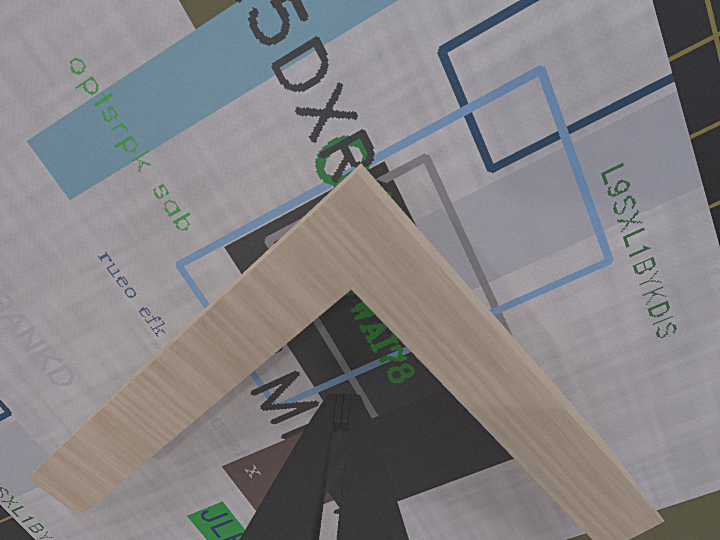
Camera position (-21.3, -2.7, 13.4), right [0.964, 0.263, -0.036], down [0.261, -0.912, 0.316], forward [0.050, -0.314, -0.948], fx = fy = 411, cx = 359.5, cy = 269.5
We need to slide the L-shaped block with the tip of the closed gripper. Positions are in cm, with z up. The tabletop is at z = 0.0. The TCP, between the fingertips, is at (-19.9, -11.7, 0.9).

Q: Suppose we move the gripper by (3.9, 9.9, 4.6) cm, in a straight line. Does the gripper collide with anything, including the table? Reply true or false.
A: true

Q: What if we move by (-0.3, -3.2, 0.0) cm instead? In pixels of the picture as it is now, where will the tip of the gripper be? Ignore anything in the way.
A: (315, 464)

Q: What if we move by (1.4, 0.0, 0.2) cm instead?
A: (381, 411)
